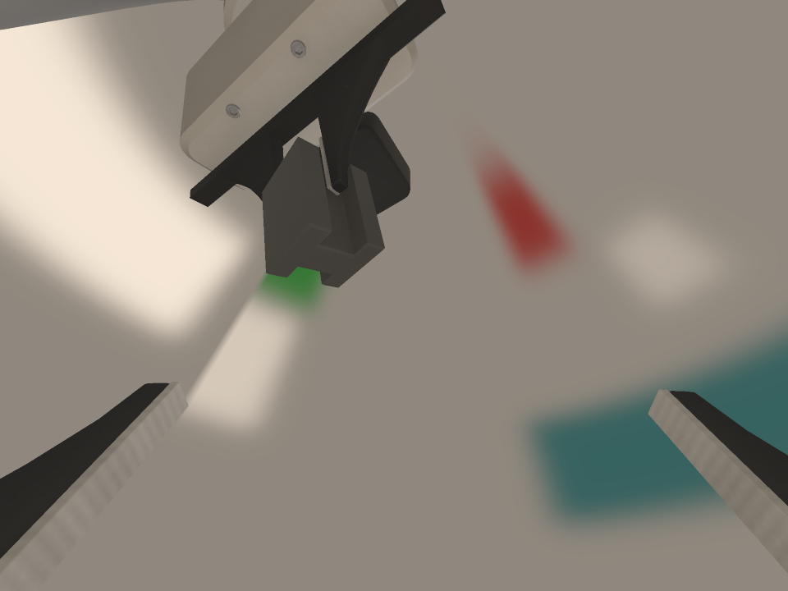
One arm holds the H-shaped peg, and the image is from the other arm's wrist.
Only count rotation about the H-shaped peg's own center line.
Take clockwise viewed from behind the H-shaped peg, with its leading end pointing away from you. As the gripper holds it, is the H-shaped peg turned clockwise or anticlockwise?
Clockwise
